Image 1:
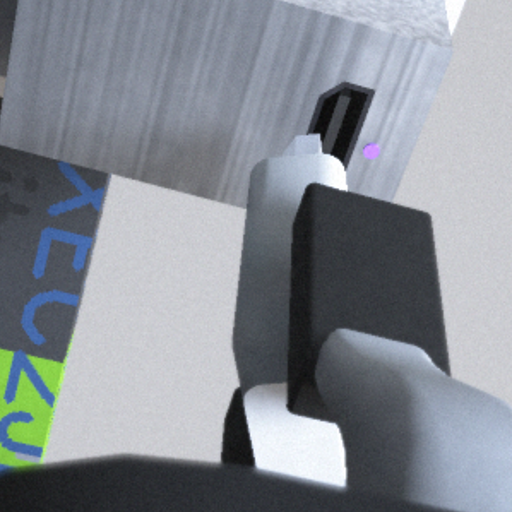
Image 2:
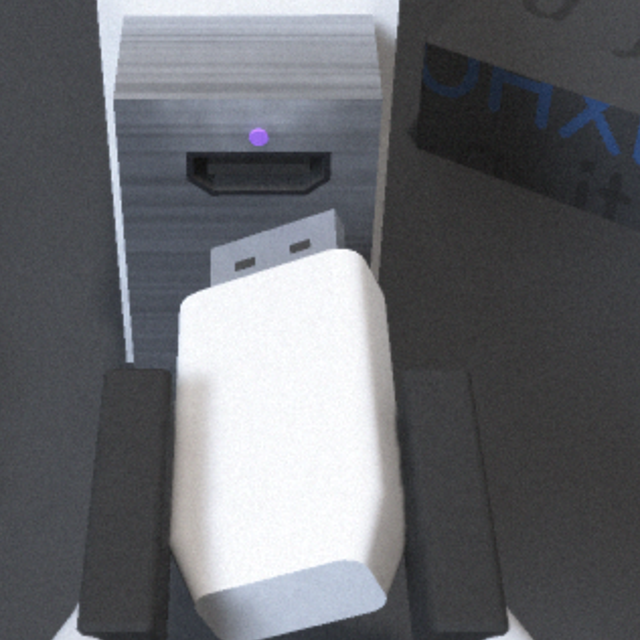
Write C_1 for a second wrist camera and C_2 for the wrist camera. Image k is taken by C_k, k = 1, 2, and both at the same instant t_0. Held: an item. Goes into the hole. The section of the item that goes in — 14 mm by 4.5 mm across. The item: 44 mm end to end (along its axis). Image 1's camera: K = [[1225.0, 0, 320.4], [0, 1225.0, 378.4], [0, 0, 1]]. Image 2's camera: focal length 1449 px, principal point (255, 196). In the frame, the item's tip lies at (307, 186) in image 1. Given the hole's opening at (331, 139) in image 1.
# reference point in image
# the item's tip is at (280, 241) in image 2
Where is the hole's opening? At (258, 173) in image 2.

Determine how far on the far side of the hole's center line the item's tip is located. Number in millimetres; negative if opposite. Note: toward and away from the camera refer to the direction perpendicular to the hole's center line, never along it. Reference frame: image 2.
2
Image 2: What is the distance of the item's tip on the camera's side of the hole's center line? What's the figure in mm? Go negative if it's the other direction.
-2
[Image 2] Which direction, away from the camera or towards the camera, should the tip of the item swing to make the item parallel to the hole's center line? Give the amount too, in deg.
away, 1 degree
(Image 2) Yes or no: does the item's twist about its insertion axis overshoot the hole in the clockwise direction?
No
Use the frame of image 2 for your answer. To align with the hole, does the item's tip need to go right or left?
left
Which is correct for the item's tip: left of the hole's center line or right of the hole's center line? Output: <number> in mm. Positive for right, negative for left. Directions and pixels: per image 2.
2
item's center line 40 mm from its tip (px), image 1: (297, 415)
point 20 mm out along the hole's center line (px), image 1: (331, 230)
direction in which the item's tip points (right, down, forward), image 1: [0.02, -0.65, 0.76]
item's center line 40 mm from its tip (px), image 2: (289, 561)
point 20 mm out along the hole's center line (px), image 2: (259, 302)
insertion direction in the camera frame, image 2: [0.00, -0.65, 0.76]
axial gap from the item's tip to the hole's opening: 9 mm
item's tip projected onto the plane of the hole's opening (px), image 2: (279, 189)
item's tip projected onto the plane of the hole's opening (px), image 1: (308, 149)
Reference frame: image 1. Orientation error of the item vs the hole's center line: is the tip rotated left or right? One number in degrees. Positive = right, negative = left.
1
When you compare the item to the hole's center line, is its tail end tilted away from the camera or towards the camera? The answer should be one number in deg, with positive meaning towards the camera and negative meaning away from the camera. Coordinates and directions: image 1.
0
